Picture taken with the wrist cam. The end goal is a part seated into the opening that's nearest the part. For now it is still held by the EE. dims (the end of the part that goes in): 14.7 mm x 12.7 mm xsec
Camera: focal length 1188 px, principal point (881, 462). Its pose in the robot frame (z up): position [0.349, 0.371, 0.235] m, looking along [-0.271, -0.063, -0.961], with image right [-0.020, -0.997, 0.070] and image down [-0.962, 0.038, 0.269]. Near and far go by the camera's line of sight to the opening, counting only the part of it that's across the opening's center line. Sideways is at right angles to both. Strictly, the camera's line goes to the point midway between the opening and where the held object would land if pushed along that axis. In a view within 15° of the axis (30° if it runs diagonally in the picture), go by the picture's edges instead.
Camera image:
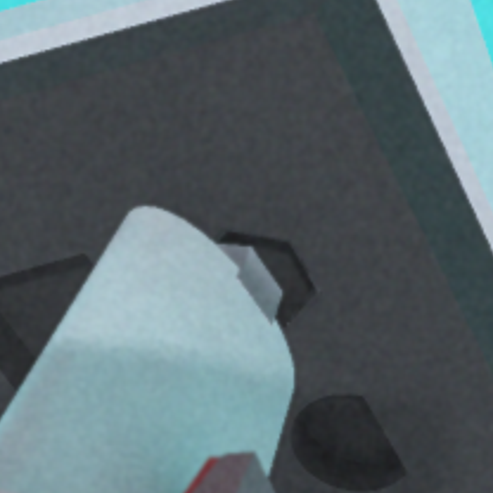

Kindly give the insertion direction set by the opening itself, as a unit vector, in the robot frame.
[0.33, 0.08, -0.94]

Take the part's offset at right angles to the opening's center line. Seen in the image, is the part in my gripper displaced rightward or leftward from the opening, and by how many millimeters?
Leftward, 3.2 mm

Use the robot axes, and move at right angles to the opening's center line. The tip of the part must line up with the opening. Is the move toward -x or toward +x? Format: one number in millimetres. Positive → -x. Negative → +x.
4.6

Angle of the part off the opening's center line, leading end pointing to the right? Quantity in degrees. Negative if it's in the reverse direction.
-4

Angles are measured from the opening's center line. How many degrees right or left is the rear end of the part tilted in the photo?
4° right.

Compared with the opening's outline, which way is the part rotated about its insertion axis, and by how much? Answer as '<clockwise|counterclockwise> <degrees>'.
counterclockwise 4

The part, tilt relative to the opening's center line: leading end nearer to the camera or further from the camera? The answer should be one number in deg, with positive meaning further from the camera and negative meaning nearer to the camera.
6

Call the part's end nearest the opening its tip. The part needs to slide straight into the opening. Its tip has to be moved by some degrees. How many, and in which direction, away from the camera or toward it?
6 degrees, toward the camera.

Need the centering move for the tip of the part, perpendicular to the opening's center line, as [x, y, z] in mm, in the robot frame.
[-4.6, 0.0, -1.6]

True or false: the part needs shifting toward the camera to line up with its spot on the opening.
False

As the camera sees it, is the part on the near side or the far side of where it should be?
the near side

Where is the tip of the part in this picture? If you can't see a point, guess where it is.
(224, 285)

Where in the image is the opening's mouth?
(256, 282)

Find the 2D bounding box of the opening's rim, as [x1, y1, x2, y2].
[198, 234, 312, 328]

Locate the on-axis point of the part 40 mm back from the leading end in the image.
(160, 435)

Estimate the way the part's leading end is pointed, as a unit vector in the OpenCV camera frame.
[-0.27, -0.53, 0.80]

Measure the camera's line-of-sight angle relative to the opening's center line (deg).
31°

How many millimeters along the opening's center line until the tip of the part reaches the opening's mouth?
10.8 mm

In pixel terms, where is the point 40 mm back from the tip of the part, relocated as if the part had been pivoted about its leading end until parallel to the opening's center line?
(116, 447)

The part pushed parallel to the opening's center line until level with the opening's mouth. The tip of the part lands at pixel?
(246, 252)
